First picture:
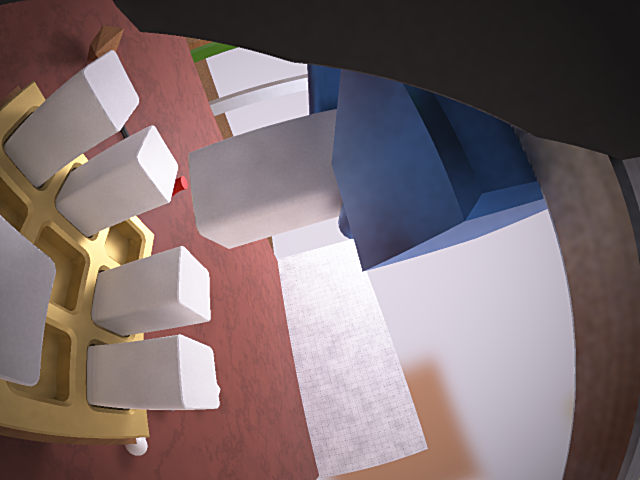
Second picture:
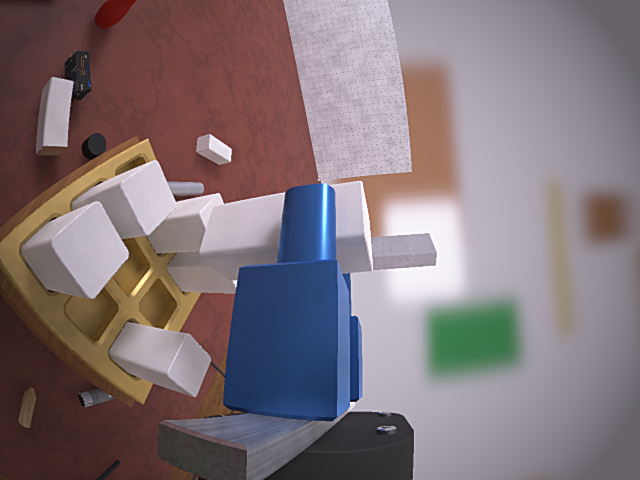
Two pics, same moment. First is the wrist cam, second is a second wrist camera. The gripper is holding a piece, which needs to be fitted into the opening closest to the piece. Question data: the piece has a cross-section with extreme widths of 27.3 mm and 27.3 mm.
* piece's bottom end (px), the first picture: (208, 204)
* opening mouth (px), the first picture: (60, 267)
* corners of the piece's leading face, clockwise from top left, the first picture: (187, 151), (217, 184), (229, 248), (196, 232)
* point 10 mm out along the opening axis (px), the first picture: (71, 262)
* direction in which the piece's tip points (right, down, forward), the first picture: [-0.96, 0.28, -0.05]
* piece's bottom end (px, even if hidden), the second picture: (221, 244)
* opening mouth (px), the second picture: (130, 263)
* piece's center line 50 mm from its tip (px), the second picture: (326, 231)
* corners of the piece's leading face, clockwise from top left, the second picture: (213, 204), (240, 234), (231, 281), (198, 255)
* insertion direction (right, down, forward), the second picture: [-0.97, 0.07, 0.23]
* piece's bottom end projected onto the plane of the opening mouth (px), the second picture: (128, 251)
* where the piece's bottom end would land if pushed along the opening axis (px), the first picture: (69, 258)
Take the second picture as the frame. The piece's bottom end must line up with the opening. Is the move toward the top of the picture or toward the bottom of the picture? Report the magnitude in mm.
down, 8 mm
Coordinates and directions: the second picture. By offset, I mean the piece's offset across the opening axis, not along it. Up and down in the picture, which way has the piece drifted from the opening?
Up
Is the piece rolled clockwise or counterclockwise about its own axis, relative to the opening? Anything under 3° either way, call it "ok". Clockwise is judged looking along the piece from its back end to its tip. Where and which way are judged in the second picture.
counterclockwise
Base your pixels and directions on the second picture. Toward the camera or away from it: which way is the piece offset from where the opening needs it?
Toward
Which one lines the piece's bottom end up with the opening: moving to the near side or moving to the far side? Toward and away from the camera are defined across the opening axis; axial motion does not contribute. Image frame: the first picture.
near side
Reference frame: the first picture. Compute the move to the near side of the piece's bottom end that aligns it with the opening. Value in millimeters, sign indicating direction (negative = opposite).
+8
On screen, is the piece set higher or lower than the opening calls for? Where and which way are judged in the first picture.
higher
